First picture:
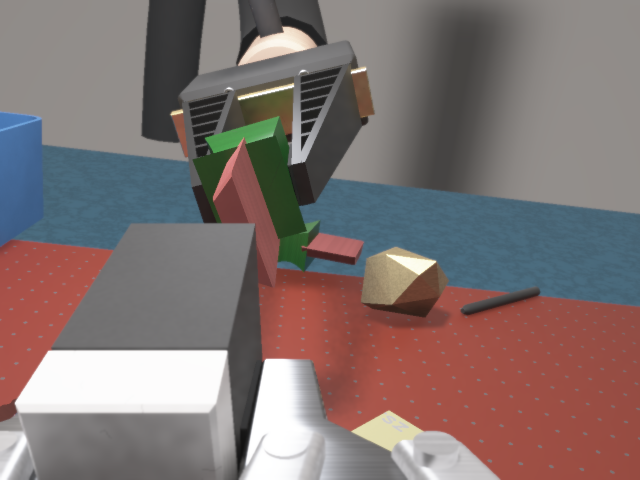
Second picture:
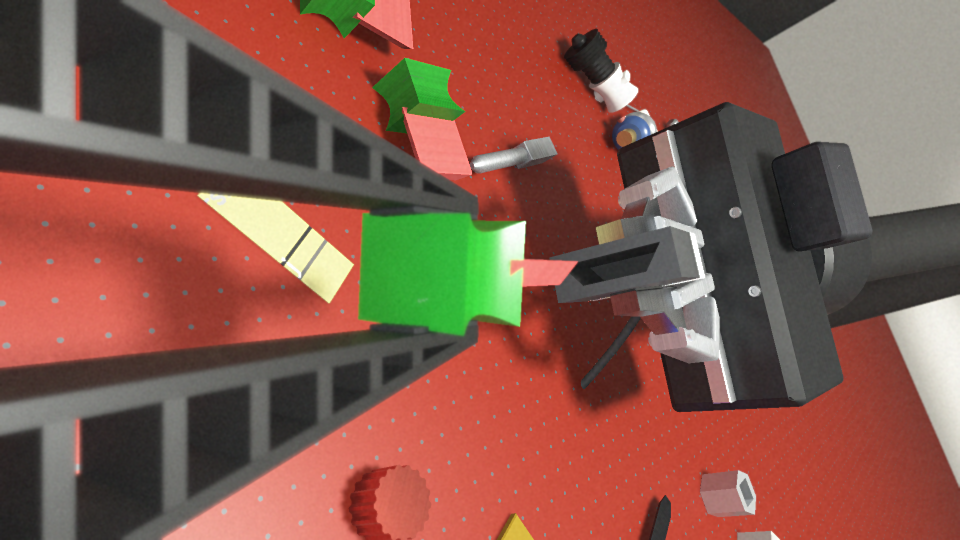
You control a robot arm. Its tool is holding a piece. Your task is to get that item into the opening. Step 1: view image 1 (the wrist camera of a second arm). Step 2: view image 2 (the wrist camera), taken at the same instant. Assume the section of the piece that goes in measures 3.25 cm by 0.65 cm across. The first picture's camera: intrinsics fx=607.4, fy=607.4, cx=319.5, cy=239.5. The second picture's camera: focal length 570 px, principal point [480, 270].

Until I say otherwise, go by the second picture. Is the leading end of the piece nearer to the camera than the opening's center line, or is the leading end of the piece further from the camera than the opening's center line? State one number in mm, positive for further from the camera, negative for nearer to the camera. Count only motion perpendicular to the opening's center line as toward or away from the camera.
6

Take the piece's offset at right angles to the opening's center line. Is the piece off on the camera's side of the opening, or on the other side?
the other side

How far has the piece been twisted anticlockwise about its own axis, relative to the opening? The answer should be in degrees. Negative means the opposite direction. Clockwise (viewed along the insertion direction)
-16

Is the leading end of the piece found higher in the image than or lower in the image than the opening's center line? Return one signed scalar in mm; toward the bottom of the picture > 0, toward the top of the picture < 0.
3

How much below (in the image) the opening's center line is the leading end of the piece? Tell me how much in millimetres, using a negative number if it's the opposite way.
3

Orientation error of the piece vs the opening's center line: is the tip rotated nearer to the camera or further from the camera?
nearer

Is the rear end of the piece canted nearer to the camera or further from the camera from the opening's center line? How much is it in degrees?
2° further
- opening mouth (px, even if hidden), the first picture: [206, 353]
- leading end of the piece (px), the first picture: [241, 237]
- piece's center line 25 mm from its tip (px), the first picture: [250, 200]
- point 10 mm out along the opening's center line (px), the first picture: [216, 318]
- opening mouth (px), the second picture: [611, 266]
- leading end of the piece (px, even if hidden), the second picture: [526, 270]
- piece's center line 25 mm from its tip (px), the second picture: [476, 270]
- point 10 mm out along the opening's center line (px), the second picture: [601, 265]
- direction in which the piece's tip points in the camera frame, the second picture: [0.57, 0.00, 0.82]
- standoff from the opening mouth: 53 mm
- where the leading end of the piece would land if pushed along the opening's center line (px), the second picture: [596, 273]
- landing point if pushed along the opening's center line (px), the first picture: [203, 383]
